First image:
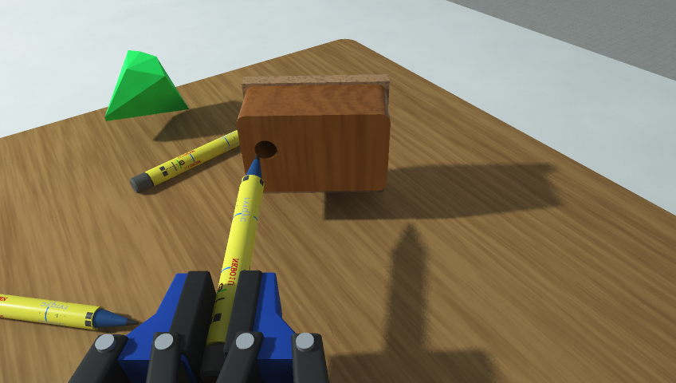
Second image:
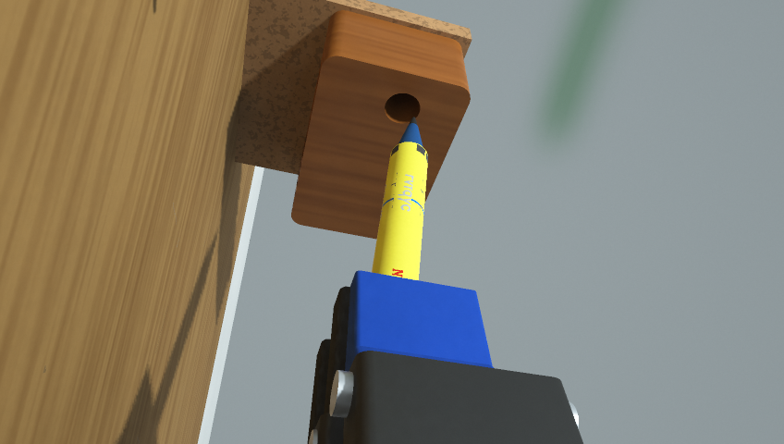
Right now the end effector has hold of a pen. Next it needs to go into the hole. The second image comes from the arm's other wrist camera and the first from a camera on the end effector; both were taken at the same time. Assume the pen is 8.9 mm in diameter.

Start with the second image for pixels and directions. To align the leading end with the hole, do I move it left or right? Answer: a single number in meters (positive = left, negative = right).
0.003
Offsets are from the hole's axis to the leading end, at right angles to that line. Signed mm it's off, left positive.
-3 mm
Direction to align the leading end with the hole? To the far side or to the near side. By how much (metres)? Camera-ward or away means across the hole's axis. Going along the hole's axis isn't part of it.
0.001 m to the far side
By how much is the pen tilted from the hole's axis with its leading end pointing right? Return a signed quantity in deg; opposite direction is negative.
5
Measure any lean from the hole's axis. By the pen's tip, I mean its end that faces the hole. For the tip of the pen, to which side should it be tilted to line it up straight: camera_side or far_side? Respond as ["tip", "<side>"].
["tip", "camera_side"]
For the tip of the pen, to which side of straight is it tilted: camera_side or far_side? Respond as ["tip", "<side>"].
["tip", "far_side"]
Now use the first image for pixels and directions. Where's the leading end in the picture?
(258, 154)
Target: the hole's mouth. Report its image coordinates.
(265, 150)
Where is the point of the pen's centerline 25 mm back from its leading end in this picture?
(249, 199)
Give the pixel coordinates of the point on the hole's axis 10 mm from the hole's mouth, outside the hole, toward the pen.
(262, 164)
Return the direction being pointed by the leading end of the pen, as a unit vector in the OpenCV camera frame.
[0.01, -0.72, 0.70]
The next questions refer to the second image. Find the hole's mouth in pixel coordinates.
(402, 108)
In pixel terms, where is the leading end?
(413, 118)
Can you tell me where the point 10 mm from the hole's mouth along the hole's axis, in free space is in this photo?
(402, 131)
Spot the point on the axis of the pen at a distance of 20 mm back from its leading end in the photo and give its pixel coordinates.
(408, 167)
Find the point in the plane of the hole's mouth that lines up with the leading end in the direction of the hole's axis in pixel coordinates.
(413, 104)
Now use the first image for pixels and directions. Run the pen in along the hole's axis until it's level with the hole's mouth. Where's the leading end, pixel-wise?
(260, 145)
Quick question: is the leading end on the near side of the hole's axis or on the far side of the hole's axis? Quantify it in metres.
0.002 m to the near side
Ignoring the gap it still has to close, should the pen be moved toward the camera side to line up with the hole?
No
